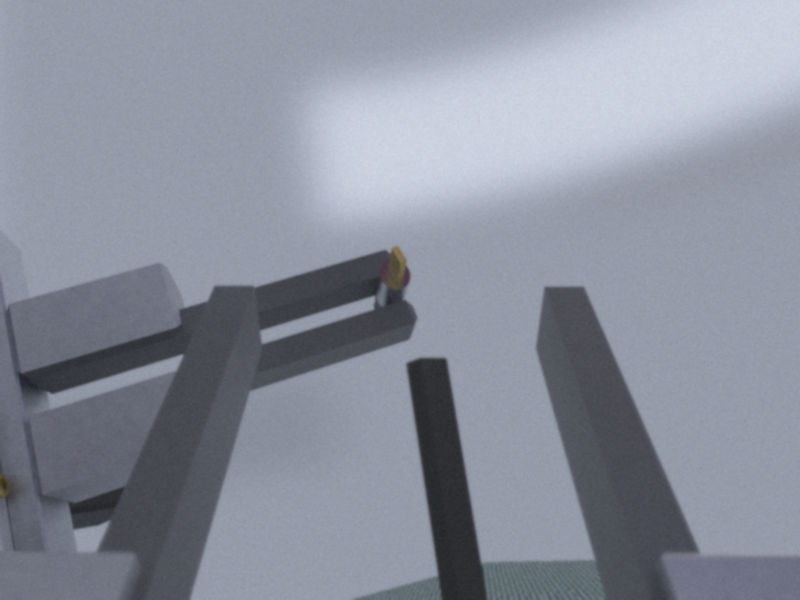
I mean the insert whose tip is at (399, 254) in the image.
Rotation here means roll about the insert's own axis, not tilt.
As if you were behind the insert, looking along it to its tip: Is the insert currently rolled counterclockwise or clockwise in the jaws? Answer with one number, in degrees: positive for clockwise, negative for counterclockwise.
9

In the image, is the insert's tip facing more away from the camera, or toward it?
Toward

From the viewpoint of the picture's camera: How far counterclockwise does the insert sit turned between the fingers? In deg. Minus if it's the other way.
9
